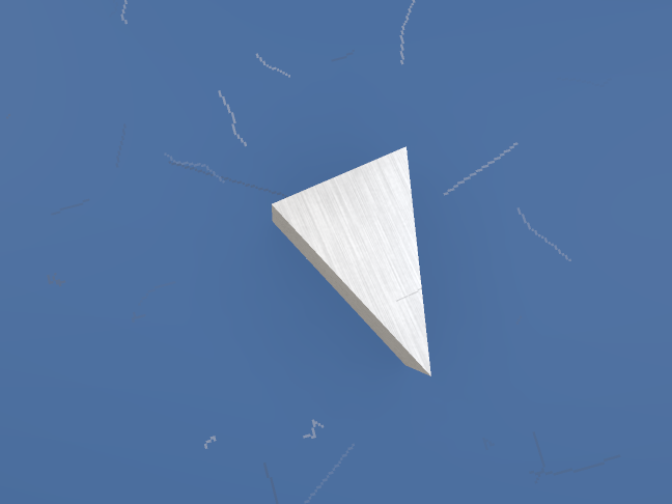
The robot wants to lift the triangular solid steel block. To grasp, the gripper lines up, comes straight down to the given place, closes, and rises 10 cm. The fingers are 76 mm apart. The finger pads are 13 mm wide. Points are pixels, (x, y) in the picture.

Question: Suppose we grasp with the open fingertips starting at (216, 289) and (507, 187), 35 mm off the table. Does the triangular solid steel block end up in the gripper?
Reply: No
